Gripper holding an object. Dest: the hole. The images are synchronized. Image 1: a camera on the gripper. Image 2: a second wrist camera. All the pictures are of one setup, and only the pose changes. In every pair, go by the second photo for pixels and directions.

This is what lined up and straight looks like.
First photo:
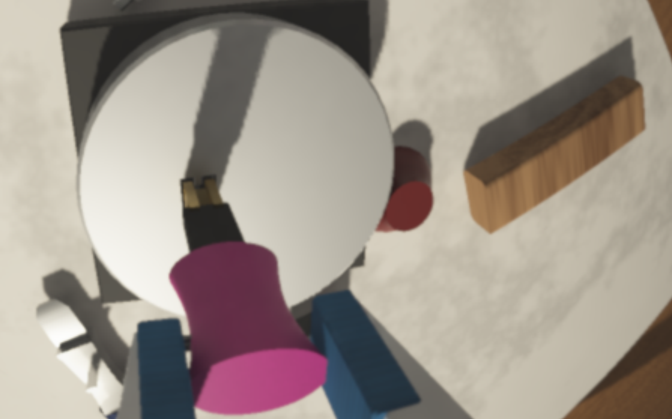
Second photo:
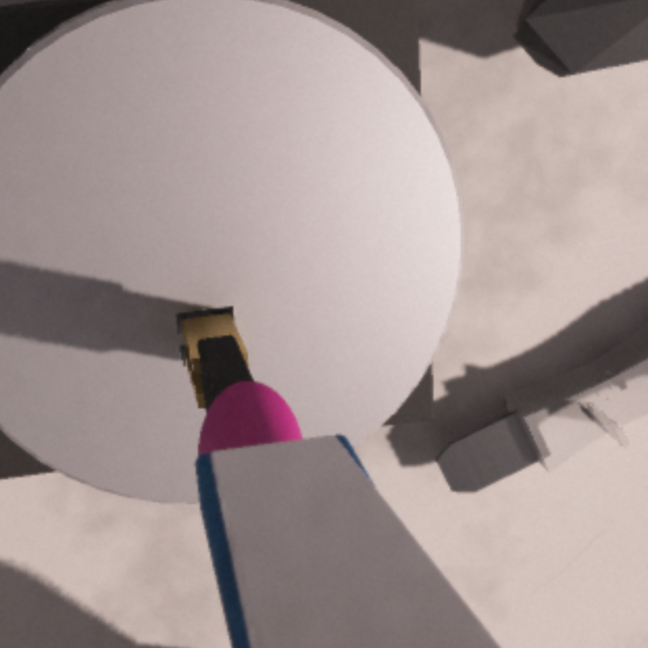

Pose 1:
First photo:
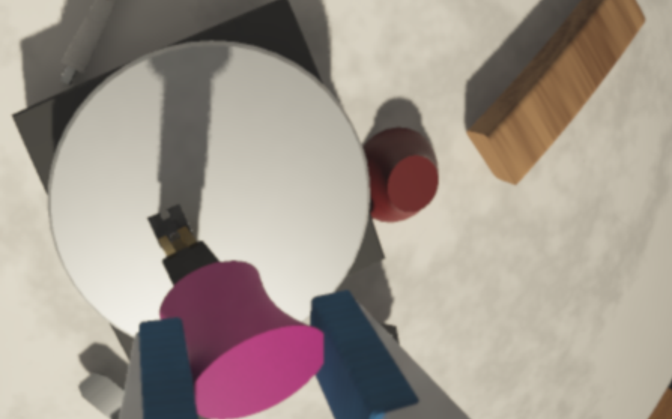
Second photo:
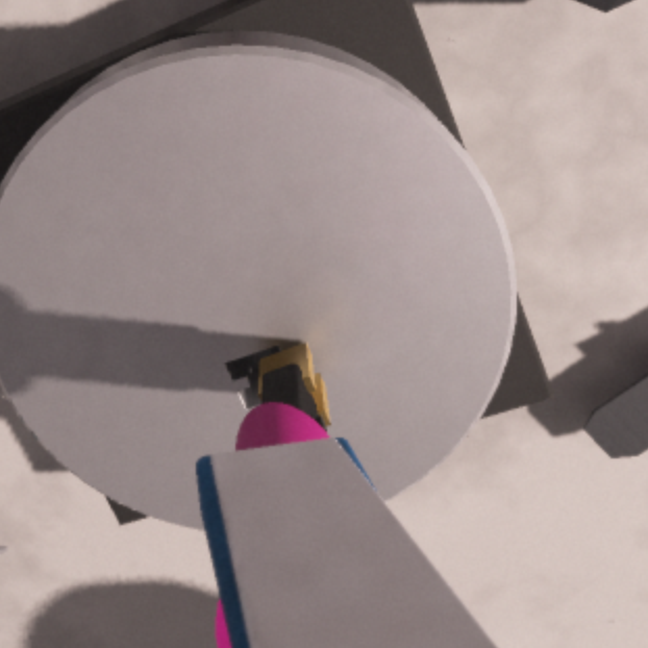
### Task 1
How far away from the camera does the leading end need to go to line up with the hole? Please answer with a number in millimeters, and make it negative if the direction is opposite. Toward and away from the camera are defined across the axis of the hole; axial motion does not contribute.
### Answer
1.7

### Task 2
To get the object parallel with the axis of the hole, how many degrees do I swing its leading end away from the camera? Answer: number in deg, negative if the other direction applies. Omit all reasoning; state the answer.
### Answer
-9

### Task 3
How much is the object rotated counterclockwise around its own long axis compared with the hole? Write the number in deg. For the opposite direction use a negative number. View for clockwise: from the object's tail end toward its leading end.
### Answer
1

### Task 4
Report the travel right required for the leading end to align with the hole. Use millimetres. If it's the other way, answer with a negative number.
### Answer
-5.5

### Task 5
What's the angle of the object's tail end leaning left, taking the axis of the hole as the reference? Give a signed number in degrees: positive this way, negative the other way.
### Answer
2
